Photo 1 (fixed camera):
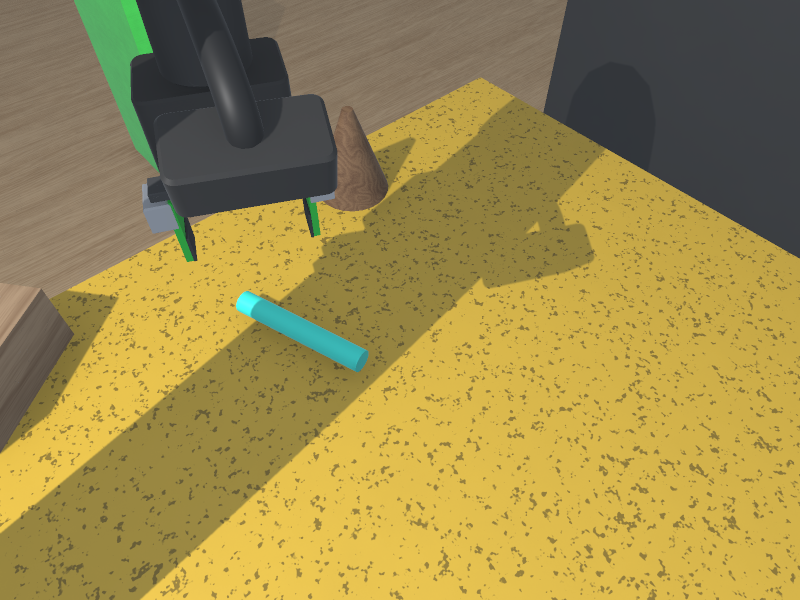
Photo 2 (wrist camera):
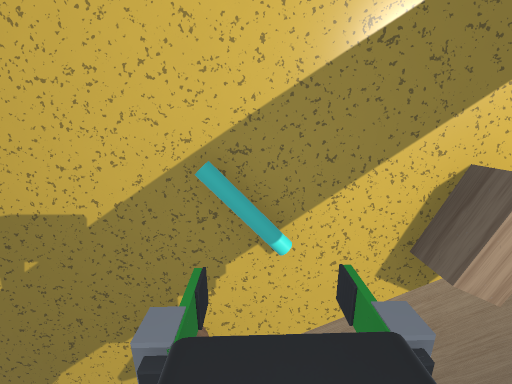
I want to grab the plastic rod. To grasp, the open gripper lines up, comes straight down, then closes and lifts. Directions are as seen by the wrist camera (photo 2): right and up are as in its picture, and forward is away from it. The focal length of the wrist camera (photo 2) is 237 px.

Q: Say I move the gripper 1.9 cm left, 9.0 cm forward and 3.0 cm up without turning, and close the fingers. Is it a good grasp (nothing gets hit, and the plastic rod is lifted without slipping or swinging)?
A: Yes.
